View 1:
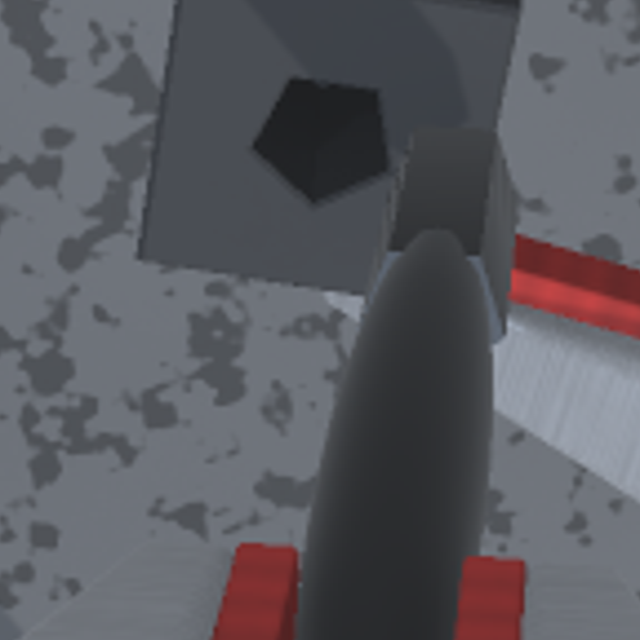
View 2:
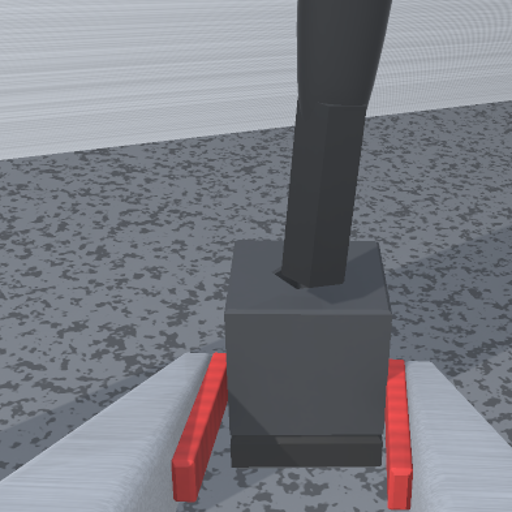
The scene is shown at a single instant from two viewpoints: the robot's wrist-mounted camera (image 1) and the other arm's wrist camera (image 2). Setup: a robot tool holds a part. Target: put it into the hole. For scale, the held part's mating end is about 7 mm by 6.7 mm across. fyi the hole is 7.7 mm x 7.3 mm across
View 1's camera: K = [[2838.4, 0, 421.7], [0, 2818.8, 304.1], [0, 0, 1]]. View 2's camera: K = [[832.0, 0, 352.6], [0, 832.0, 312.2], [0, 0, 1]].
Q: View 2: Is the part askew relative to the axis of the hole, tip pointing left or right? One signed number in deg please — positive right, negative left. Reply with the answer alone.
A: -5.1

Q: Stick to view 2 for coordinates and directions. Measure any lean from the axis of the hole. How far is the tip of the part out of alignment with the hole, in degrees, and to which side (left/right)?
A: 5.1 degrees, left

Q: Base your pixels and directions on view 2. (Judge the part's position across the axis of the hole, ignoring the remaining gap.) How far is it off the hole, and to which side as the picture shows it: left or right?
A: 0.7 mm to the right

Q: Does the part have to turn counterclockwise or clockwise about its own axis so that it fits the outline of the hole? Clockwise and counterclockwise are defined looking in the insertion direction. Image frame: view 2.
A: clockwise

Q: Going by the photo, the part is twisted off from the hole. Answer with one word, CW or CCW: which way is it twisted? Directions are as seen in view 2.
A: CCW

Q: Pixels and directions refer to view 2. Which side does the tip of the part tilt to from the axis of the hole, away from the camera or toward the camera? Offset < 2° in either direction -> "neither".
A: toward

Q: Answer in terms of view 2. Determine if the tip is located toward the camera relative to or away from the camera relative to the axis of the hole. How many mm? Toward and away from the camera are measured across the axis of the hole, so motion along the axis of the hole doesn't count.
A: toward, 7.0 mm
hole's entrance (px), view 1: (324, 140)
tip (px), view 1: (454, 178)
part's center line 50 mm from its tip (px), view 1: (381, 614)
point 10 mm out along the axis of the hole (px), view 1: (318, 219)
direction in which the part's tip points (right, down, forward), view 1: [0.06, -0.37, 0.93]
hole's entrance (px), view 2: (308, 272)
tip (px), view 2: (313, 275)
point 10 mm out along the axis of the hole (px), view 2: (308, 195)
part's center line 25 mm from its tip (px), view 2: (339, 43)
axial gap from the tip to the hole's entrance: 3.4 mm
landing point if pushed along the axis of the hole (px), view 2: (313, 301)
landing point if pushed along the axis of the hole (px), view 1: (453, 152)

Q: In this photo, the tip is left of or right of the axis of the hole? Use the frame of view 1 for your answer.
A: right

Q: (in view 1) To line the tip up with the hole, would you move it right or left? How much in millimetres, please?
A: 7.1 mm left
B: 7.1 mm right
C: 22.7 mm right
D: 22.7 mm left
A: A

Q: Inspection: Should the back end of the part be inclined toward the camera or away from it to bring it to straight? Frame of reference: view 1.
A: The back end should be inclined 5.9° away from the camera.
